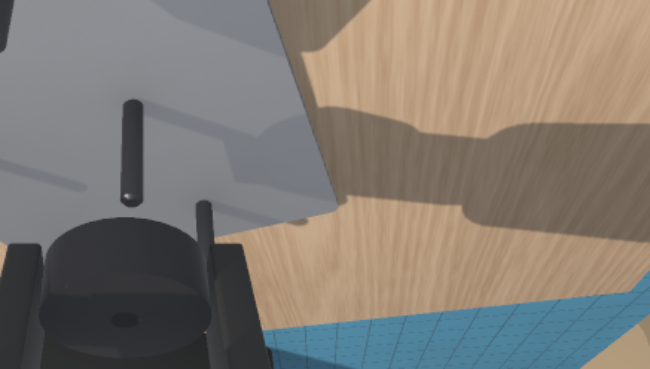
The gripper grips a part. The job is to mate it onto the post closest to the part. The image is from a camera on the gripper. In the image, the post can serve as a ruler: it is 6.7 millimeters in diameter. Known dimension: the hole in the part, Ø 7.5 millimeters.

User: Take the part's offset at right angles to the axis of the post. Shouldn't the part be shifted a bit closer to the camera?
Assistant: No

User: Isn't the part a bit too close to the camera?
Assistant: Yes

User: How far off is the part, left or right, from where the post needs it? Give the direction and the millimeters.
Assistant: 1.4 mm left

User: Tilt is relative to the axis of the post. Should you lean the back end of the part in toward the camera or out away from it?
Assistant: away

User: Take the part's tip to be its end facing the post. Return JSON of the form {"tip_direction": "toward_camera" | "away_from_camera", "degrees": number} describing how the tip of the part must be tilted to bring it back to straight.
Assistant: {"tip_direction": "toward_camera", "degrees": 7.7}

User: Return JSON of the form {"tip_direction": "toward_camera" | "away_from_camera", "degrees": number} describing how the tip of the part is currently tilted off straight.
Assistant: {"tip_direction": "away_from_camera", "degrees": 7.7}
